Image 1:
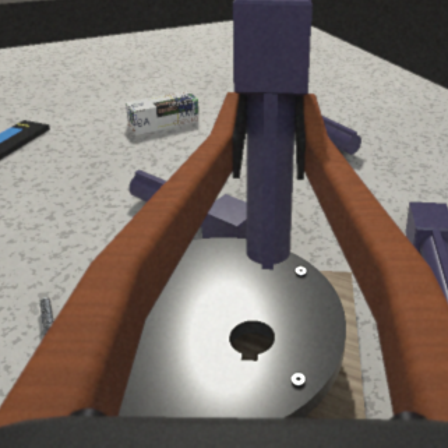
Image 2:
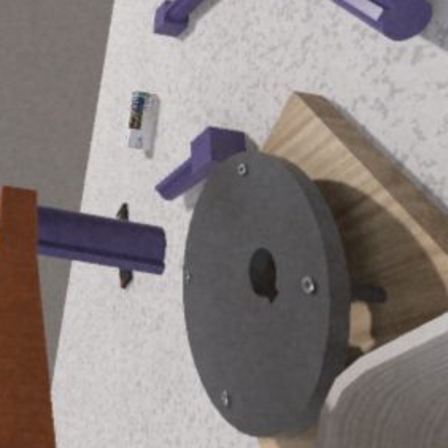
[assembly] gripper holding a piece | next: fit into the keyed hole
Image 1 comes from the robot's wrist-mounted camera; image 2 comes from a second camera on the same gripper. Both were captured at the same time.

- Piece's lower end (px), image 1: (268, 251)
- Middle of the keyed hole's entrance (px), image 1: (252, 337)
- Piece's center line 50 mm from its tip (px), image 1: (270, 117)
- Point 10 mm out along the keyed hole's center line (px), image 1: (252, 316)
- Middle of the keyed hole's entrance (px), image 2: (262, 272)
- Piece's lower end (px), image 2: (158, 248)
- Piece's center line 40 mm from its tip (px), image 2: (45, 229)
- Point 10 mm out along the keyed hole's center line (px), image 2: (236, 268)
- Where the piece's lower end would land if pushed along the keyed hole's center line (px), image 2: (270, 265)
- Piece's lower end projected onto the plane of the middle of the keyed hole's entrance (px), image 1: (267, 341)
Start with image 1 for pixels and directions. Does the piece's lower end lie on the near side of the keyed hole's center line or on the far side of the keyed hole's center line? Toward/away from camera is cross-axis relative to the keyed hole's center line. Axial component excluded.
Near side
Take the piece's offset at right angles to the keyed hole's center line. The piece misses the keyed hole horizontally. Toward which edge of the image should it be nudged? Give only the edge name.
left
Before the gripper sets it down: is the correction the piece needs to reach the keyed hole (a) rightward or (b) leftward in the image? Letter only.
b
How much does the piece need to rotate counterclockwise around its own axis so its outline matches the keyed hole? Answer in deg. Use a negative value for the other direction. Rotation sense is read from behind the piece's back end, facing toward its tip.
-2
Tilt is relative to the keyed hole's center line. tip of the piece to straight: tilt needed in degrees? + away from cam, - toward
+2°
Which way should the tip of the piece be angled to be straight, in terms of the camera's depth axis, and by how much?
Away from the camera, 2°
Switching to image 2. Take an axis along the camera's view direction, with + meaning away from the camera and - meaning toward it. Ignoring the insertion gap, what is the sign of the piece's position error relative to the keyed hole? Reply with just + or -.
-
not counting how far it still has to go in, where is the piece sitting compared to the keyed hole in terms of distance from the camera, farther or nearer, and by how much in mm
nearer, 5.2 mm
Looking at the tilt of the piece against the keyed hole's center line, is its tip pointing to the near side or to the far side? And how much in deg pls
Near side, 1°
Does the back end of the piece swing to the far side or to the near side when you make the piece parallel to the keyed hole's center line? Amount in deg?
Near side, 1°
